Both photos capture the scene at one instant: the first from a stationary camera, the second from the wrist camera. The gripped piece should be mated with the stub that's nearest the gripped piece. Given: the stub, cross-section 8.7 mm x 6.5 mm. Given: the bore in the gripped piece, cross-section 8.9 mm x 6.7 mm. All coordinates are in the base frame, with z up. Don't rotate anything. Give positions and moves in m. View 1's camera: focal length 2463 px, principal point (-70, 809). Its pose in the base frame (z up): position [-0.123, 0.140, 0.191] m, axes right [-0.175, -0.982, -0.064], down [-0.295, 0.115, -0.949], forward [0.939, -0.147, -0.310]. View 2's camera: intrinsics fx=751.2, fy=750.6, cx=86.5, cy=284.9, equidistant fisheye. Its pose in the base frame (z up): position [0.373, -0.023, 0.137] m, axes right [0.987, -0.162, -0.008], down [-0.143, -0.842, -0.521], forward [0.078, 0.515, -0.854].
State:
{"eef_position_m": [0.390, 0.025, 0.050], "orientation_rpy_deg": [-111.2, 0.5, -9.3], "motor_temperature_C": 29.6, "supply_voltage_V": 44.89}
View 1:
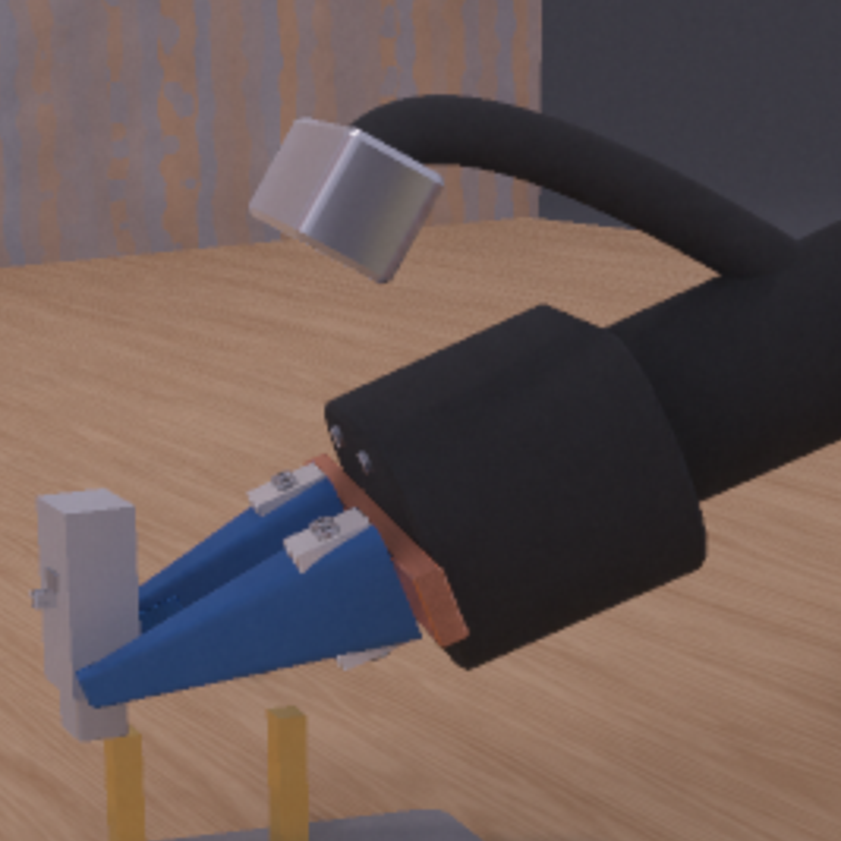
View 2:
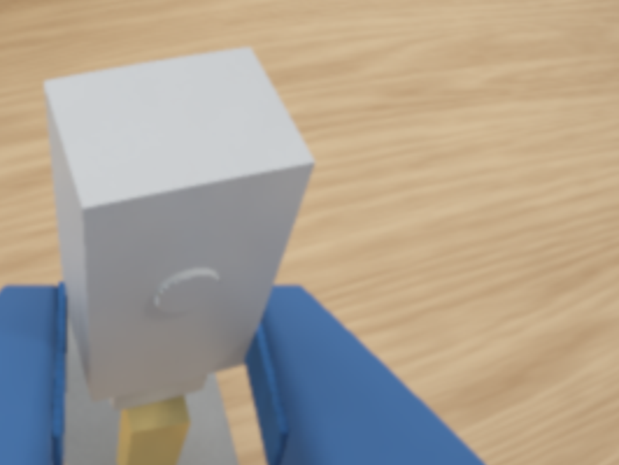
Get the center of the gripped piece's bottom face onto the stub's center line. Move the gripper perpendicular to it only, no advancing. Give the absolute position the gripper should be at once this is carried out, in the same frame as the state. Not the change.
[0.390, 0.019, 0.050]

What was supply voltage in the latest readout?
44.89 V

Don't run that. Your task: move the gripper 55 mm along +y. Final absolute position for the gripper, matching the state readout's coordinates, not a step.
[0.390, 0.080, 0.050]
